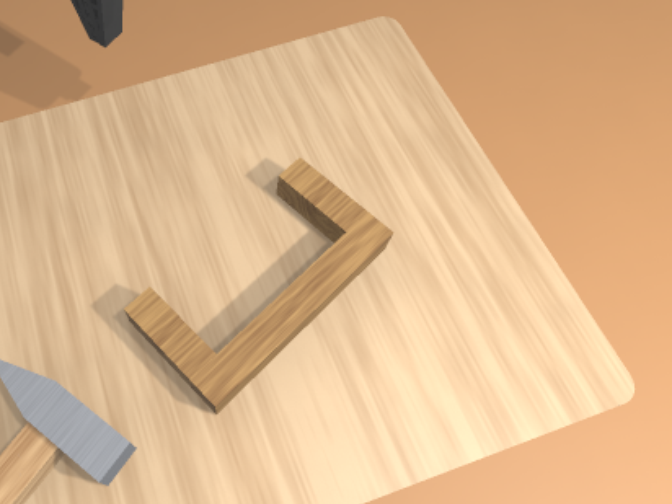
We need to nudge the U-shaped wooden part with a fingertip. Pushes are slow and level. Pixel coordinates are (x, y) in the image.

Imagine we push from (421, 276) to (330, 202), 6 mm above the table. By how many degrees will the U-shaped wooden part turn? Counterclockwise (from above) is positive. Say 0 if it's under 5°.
25
